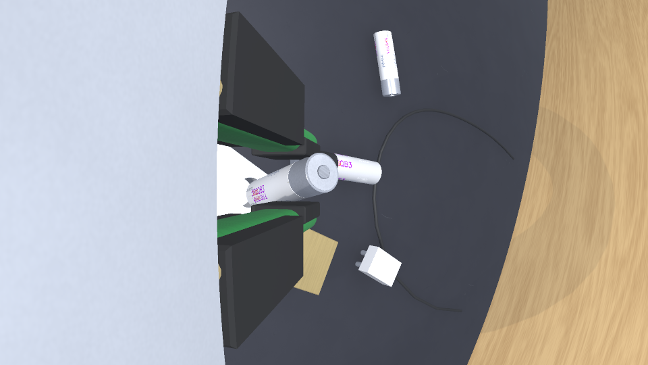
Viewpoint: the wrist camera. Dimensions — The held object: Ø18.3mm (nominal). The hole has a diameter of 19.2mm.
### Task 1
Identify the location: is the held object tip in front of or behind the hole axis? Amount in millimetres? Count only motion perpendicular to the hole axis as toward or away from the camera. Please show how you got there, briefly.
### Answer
Leading end at [260, 195], hole at [250, 192]
Gap along the axis ≈ 12.7 mm
Pushed straight in, it lands at [251, 194]
Its miss has a component of 1.3 px away from the viewer
Scale that way ≈ 1.44 px/mm
Offset = 1.3 / 1.44 = 0.9 mm
Answer: behind, 0.9 mm
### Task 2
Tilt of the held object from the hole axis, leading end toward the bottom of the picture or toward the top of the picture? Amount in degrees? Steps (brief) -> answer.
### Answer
Leading end at [260, 195]
50 mm back along its center line: [304, 178]
If it were straight, that would be at [304, 198]
The difference has a component of 19.6 px toward the top of the picture
At about 2.09 px/mm, that's 19.6 / 2.09 = 9.4 mm
Its tail end leans asin(9.4 / 50) = 11° that way, so its leading end points toward the bottom of the picture
Answer: down, 11°
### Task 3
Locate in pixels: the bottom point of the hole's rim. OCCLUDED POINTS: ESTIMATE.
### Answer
[249, 207]
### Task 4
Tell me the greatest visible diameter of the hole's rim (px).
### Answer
30 px
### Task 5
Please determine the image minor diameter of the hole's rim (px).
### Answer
27 px
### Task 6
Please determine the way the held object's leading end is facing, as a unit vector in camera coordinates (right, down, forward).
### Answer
[-0.58, 0.19, 0.79]
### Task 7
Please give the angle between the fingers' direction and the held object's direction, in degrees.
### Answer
47°
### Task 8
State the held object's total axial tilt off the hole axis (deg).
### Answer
11°
